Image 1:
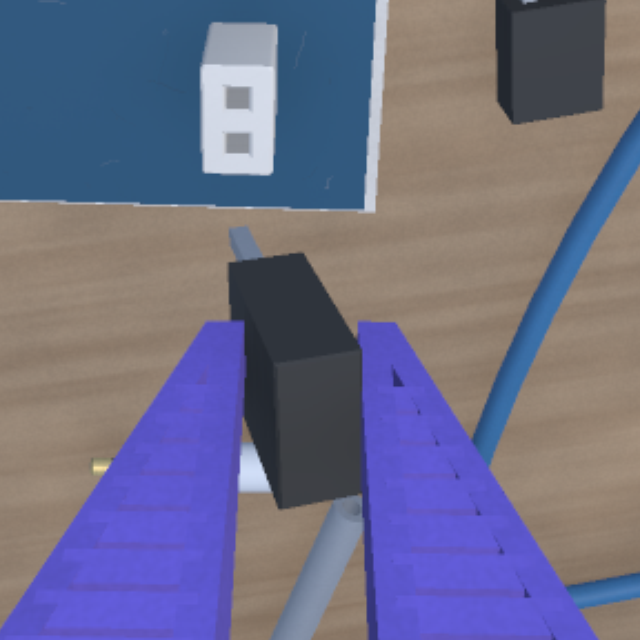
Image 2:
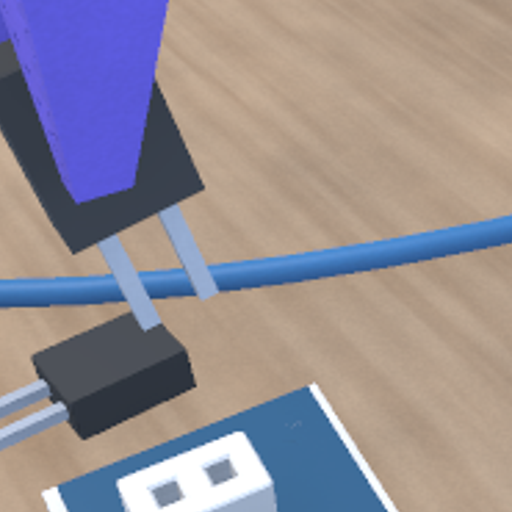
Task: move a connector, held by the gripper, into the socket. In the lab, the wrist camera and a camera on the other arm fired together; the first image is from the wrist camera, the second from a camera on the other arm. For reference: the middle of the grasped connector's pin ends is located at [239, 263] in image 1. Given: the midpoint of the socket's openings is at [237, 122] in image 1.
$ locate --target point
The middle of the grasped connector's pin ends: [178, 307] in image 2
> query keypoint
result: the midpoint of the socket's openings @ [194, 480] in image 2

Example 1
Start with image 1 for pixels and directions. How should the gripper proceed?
Swing the connector's rear end 15° left and 11° farther from the camera, pivoting on its tip. Move the connector 0.27 cm left and 0.32 cm closer to the camera. Then slide it straight in.
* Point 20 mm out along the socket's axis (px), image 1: [228, 191]
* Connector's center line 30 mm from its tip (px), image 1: [299, 389]
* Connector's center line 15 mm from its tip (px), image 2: [130, 210]
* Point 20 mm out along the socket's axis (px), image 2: [174, 390]
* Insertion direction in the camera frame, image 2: [-0.06, 0.64, 0.76]
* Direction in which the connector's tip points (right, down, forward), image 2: [0.21, 0.74, 0.64]
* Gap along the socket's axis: 3.20 cm
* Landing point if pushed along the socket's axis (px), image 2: [211, 460]
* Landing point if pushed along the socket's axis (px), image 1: [252, 141]
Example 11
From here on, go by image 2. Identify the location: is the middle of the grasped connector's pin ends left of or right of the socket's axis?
Right
